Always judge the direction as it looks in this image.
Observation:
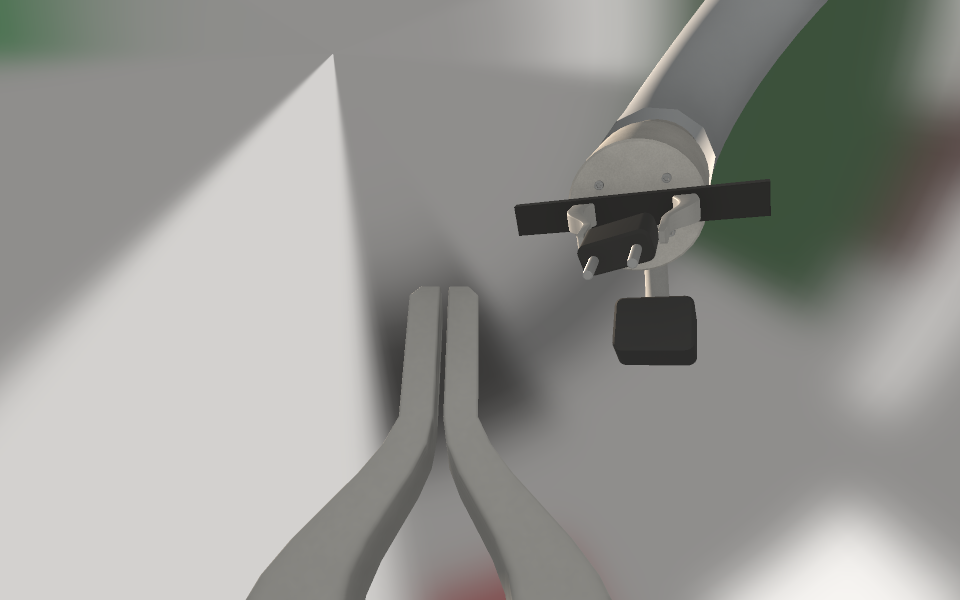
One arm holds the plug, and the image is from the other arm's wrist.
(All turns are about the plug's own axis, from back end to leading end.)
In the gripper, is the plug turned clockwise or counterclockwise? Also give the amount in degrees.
13° counterclockwise
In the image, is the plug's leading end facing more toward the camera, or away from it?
Toward
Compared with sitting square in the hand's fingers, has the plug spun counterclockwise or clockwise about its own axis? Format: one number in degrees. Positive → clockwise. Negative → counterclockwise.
-13
